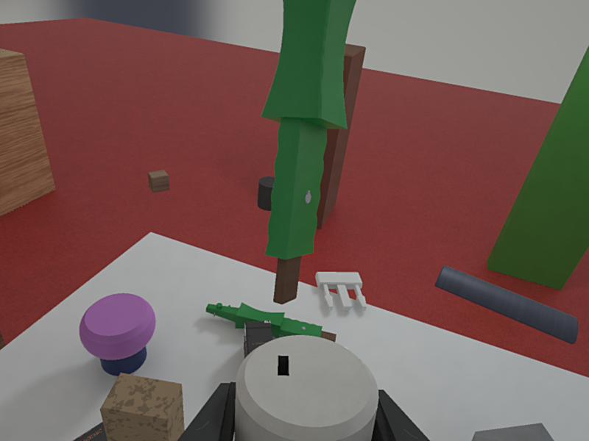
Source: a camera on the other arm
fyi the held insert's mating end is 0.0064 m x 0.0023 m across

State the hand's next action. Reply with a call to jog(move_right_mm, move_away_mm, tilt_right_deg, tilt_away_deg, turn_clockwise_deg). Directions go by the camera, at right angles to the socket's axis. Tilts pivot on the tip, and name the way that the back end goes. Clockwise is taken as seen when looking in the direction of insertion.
jog(0.7, -1.1, -2, -14, -33)
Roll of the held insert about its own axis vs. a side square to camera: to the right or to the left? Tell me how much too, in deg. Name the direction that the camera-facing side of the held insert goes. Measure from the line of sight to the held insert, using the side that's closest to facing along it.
29° left
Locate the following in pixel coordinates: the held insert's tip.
(284, 300)
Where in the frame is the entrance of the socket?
(283, 365)
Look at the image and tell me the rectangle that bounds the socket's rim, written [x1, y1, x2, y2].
[277, 355, 289, 375]
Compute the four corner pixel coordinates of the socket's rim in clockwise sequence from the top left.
(277, 355), (288, 355), (289, 375), (277, 375)
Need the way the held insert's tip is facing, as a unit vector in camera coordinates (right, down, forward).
[-0.11, 0.99, 0.11]
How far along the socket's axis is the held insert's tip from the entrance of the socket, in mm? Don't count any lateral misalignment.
16.8 mm
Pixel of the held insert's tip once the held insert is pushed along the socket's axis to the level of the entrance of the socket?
(280, 361)
